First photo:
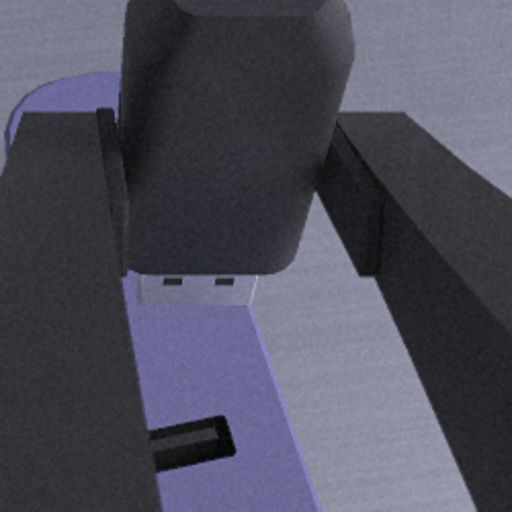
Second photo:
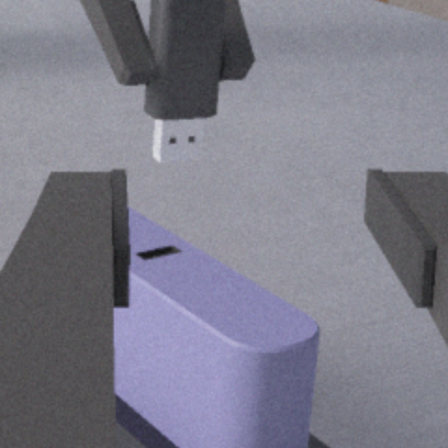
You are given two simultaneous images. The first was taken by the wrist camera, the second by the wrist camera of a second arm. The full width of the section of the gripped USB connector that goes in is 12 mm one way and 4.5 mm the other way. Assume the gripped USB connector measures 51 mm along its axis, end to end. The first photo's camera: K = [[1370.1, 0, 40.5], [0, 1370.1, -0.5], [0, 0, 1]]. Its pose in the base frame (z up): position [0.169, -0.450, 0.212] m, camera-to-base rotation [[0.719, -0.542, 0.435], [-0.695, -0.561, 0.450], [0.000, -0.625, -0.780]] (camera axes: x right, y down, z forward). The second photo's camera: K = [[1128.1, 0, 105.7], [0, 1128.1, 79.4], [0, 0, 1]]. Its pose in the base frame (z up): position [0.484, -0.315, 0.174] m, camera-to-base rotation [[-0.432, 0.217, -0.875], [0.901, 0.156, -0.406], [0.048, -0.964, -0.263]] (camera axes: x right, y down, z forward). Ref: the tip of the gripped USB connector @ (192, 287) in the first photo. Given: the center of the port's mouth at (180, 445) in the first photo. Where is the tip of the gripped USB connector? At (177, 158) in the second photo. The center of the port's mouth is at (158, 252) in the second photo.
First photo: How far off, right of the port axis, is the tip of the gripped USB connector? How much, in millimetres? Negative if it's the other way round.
-2.2

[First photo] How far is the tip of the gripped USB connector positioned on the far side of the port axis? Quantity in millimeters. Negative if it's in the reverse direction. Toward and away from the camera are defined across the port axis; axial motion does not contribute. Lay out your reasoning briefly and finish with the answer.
The first photo: lower end at (192, 287), port at (180, 445)
The second photo: lower end at (177, 158), port at (158, 252)
Let g be the gap along the axis, d the offset away from the first photo's camera, and s the offset to the right in the first photo
s ≈ -2.2 mm
In the first photo it looks 15.9 mm out along the axis: 0.36 g + 0.93 d + 0.02 s = 15.9
In the second photo it looks 24.2 mm out along the axis: 0.92 g - 0.4 d - 0.07 s = 24.2
Solving: g = 28.8 mm, d = 6.0 mm
Answer: 6.0

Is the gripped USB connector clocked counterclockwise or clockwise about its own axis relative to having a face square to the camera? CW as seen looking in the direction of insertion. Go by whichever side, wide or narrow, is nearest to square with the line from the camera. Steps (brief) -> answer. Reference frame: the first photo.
Across its lower end, its midline runs from (135, 287) to (249, 287)
Square to the camera, that would run from (136, 275) to (248, 299)
So it's rolled about 13° counterclockwise
Answer: counterclockwise

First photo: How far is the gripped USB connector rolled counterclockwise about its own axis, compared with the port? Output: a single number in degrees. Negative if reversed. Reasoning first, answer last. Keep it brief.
Across its lower end, its midline runs from (135, 287) to (249, 287)
Matched to the port, that would run from (137, 298) to (246, 276)
So it's rolled about 12° clockwise
Answer: -12
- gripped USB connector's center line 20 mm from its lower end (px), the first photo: (210, 188)
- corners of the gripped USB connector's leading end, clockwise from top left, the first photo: (134, 268), (247, 268), (251, 306), (136, 306)
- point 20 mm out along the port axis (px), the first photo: (195, 376)
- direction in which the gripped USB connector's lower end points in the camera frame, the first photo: [0.00, 0.63, 0.78]
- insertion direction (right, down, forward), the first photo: [0.00, 0.63, 0.78]
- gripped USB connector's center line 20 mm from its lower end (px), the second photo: (182, 83)
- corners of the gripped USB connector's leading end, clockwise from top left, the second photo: (152, 157), (194, 153), (202, 159), (159, 162)
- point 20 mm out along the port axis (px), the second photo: (163, 182)
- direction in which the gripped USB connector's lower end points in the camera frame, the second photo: [-0.05, 0.96, 0.27]
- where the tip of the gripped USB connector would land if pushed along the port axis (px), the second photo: (170, 261)
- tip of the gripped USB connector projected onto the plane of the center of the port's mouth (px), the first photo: (172, 396)
